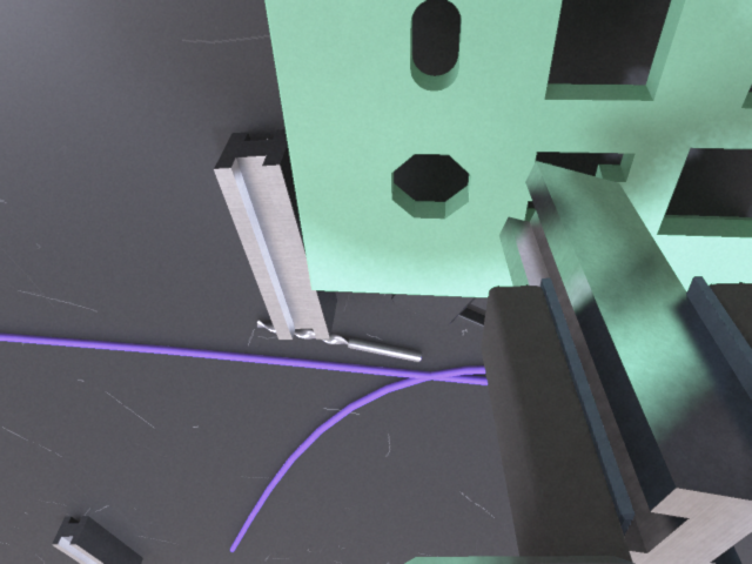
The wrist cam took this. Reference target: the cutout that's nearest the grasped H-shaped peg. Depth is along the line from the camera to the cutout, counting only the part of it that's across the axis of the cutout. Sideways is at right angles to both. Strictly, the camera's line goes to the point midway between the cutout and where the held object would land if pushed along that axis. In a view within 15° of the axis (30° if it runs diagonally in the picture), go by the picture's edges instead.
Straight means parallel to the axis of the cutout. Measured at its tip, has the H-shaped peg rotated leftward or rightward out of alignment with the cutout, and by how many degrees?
Leftward, 6.9°

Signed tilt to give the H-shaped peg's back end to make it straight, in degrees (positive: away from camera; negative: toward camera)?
+3.1°

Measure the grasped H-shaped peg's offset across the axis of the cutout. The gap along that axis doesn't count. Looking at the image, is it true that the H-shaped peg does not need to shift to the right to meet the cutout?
No

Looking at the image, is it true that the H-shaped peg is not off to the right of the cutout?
Yes

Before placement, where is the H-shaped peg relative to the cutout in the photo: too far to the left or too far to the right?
It's too far to the left.

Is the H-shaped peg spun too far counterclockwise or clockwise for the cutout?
Clockwise

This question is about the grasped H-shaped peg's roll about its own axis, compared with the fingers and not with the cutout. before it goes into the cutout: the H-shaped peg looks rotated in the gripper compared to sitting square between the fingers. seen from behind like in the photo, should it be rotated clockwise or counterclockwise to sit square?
counterclockwise

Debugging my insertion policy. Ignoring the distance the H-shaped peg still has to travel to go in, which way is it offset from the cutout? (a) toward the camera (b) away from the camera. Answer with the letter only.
a

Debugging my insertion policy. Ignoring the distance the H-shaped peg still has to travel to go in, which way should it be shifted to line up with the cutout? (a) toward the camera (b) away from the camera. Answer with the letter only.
b

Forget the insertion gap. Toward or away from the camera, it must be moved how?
Away from the camera
